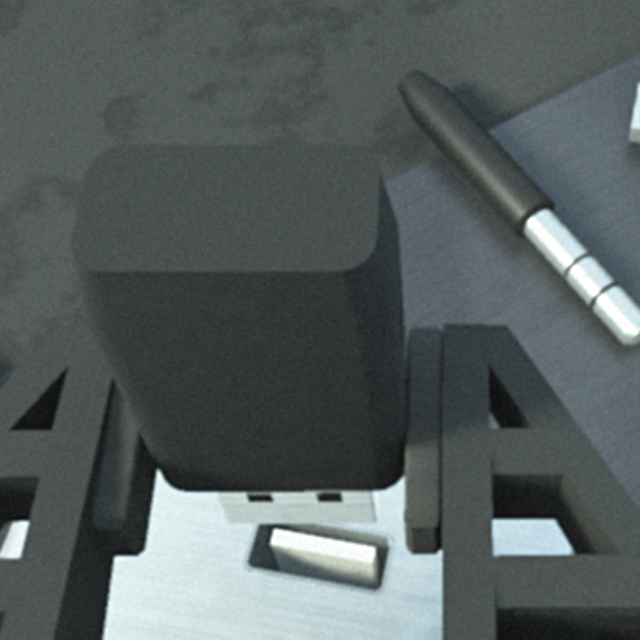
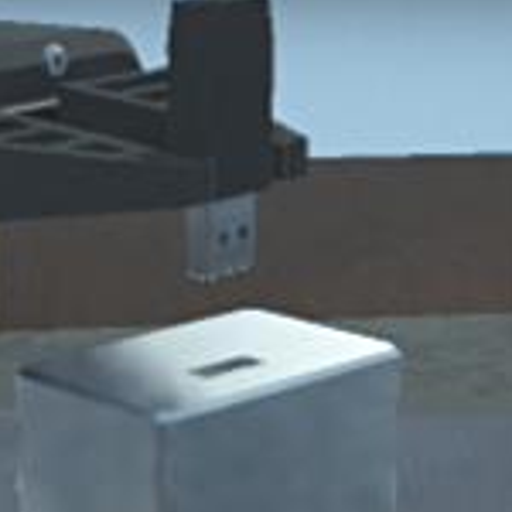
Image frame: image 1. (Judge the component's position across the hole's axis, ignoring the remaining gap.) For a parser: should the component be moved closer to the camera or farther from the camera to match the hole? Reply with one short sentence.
It should be moved farther from the camera.
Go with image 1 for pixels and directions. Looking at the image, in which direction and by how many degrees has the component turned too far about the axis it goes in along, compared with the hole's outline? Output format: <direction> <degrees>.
counterclockwise 11
